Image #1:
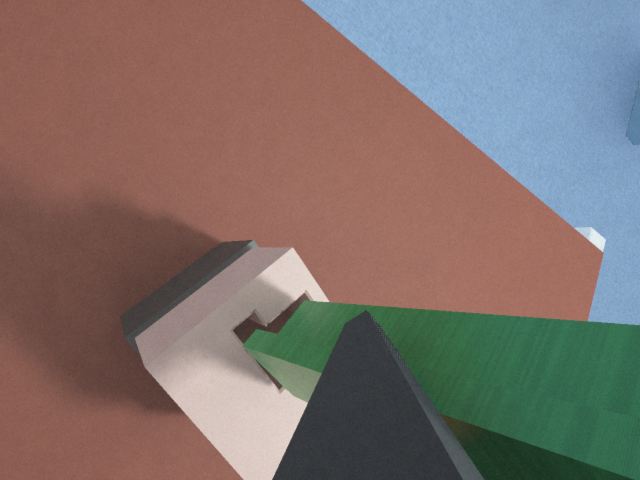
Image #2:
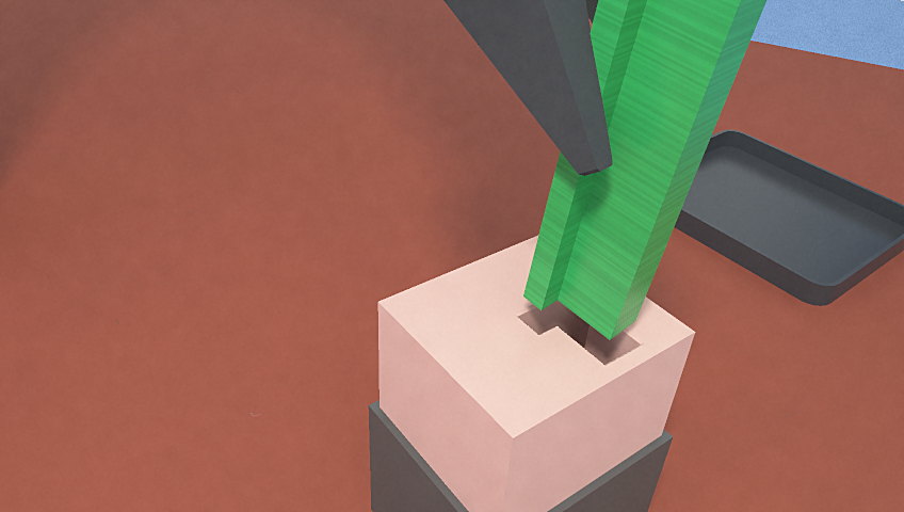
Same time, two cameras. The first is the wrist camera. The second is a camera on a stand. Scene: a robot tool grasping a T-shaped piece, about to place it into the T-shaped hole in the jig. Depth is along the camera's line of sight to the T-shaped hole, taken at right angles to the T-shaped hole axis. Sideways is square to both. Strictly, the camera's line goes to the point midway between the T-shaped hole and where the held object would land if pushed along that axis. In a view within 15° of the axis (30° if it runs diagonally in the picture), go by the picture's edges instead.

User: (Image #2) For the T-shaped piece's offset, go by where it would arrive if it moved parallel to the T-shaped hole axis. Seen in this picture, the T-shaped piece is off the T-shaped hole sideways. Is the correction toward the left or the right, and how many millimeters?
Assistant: Toward the right, 1.5 mm
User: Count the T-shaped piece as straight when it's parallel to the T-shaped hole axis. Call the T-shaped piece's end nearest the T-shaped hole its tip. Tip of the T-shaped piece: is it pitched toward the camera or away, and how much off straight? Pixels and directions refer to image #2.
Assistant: Away, 4°
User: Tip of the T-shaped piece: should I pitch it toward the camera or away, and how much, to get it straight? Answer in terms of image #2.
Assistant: Toward, 4°
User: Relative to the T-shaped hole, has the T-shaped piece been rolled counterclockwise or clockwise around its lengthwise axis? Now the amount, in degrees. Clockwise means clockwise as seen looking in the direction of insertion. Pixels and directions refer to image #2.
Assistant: Counterclockwise, 7°
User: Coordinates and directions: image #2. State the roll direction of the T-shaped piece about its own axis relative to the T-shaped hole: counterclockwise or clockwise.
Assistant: Counterclockwise
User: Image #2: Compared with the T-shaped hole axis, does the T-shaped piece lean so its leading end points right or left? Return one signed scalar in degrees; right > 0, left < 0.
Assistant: -5
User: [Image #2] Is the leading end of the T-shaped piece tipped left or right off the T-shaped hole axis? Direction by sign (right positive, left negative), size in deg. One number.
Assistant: -5
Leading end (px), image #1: (291, 340)
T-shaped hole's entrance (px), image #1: (287, 333)
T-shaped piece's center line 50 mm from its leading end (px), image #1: (377, 361)
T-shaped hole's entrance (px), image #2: (587, 323)
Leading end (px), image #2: (586, 304)
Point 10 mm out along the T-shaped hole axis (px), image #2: (592, 300)
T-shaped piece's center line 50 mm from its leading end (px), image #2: (628, 178)
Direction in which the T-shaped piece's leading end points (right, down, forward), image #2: [-0.12, 0.74, 0.67]
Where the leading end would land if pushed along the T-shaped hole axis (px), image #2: (583, 320)
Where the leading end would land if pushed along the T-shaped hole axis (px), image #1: (284, 336)
